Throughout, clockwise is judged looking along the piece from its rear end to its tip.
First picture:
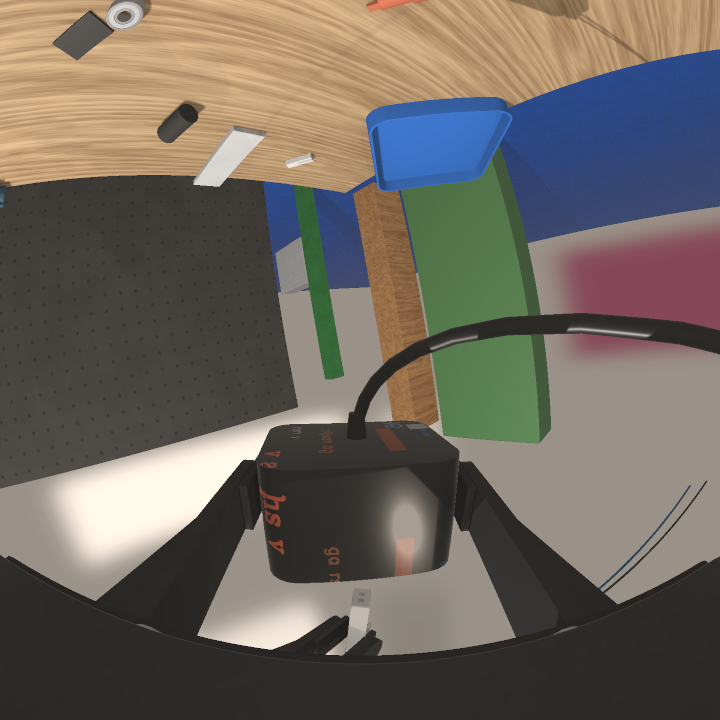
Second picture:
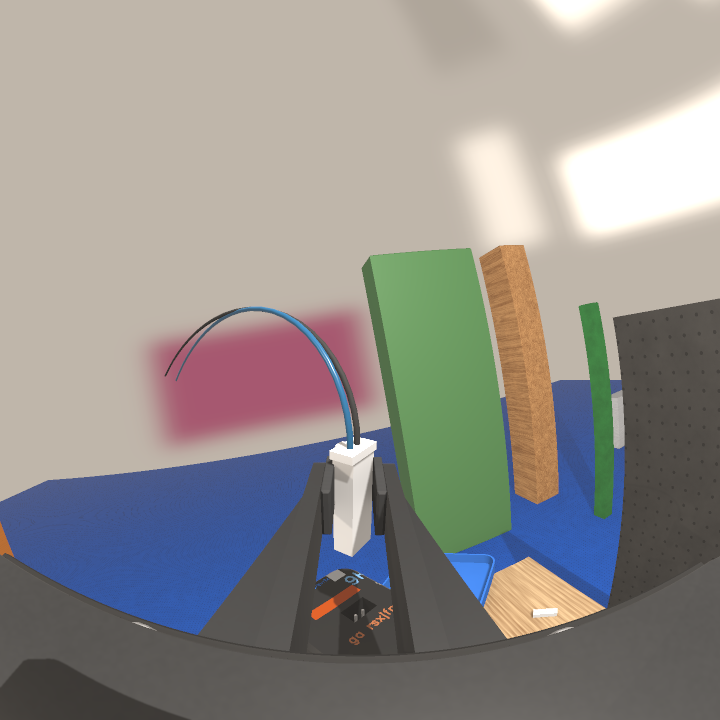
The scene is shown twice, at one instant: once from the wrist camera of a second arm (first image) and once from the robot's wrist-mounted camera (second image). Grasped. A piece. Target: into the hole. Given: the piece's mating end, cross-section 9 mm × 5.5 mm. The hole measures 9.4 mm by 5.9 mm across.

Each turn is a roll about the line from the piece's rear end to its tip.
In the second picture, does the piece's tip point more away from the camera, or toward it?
Away
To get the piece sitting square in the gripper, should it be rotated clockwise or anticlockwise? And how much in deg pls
Anticlockwise, 32°
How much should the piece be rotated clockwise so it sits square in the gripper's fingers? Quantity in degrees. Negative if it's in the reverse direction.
-32
